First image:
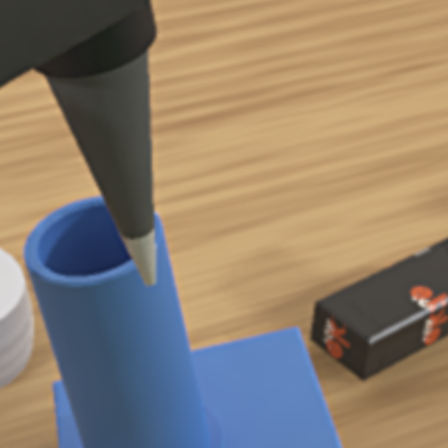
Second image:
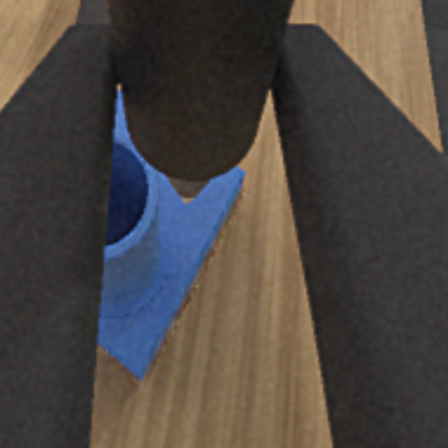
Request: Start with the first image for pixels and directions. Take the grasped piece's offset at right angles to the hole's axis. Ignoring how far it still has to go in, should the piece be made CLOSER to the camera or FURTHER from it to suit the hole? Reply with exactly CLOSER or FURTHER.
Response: FURTHER
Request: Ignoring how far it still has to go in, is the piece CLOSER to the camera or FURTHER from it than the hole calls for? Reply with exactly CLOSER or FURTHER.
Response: CLOSER
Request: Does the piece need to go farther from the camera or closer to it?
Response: Farther from the camera, by 13.6 mm.
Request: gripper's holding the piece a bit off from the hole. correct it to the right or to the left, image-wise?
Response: to the left
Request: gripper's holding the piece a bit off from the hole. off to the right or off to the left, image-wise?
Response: to the right
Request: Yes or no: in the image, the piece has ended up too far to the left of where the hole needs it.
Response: No
